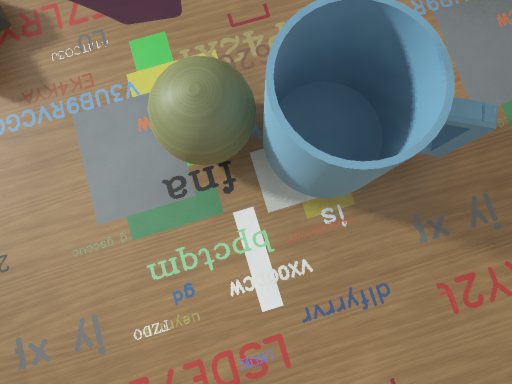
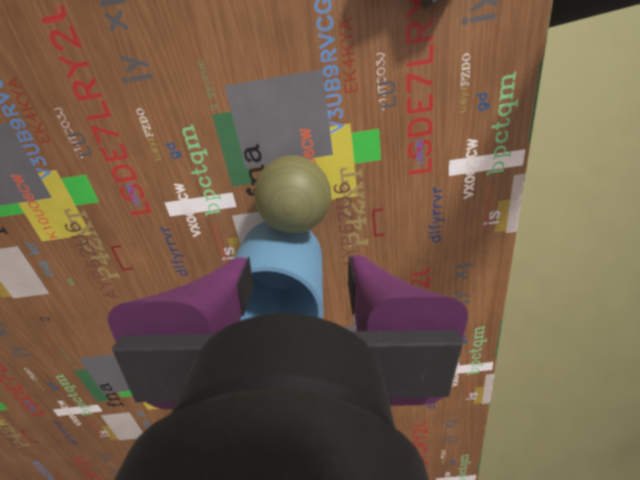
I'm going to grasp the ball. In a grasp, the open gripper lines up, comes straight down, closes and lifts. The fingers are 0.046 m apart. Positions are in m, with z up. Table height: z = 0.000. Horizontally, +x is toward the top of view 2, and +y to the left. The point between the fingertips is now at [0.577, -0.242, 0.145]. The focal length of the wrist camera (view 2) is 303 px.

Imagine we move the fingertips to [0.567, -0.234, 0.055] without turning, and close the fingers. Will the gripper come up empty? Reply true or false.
true
